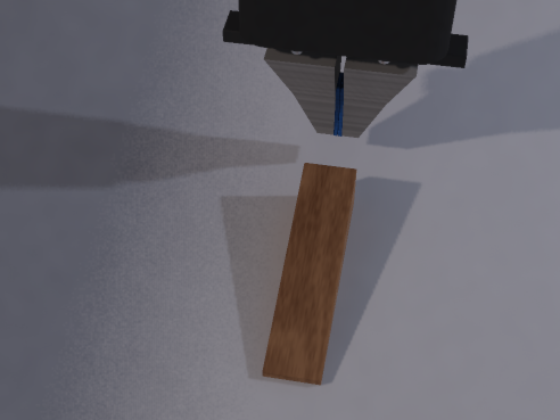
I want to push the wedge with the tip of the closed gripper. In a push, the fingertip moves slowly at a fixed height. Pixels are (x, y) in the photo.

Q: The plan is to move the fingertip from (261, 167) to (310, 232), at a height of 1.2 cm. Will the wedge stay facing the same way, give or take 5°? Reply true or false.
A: false
